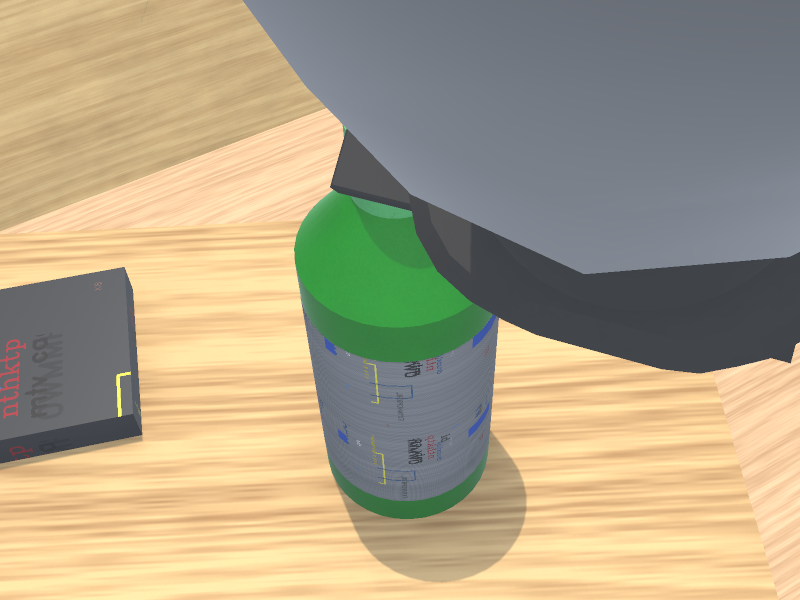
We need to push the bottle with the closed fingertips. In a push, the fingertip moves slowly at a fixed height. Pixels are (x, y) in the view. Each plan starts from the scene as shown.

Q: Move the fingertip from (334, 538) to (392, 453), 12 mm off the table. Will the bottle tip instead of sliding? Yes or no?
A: No

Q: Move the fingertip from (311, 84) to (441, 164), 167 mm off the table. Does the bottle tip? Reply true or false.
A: true

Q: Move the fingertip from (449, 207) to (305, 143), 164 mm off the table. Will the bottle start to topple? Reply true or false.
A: true

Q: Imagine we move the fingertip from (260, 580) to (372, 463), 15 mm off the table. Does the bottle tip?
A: No
